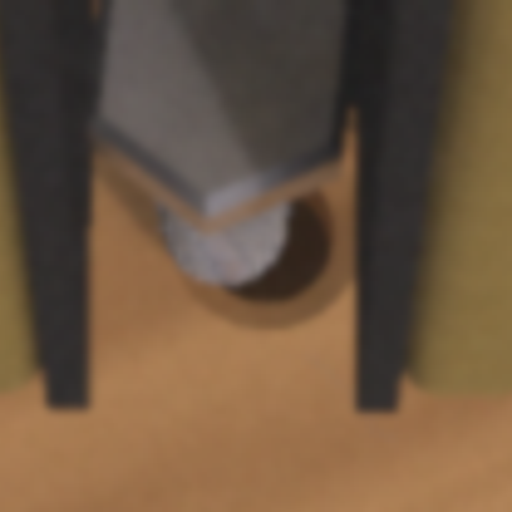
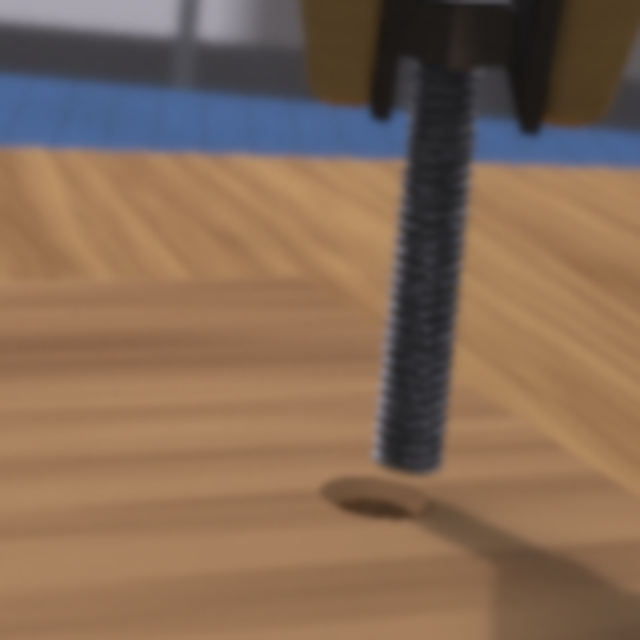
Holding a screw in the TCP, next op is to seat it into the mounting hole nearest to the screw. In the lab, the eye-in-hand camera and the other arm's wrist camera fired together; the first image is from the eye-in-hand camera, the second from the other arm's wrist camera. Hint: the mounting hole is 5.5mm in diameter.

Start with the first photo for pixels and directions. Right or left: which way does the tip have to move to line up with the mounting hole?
Right

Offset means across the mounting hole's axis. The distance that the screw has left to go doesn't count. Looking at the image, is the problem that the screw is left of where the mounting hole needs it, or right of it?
It's left of it.

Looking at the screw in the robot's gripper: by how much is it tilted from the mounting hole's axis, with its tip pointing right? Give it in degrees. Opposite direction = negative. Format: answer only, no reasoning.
0.0

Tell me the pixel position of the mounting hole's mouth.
(266, 229)

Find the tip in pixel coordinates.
(222, 221)

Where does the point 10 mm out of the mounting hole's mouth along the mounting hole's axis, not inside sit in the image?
(270, 190)

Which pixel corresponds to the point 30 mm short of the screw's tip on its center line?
(223, 75)

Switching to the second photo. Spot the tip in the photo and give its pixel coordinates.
(406, 464)

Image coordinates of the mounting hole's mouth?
(377, 497)

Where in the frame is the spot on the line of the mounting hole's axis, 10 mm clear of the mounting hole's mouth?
(392, 354)

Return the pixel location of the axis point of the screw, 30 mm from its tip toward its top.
(452, 28)

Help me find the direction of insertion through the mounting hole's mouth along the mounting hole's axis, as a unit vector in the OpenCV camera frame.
[-0.09, 0.99, 0.10]

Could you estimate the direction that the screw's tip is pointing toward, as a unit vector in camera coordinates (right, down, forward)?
[-0.09, 0.99, 0.10]

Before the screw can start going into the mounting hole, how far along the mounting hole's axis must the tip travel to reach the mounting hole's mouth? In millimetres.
2 mm

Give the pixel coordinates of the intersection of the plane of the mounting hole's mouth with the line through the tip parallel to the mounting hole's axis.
(402, 499)

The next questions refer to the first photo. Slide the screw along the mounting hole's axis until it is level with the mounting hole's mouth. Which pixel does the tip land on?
(222, 230)
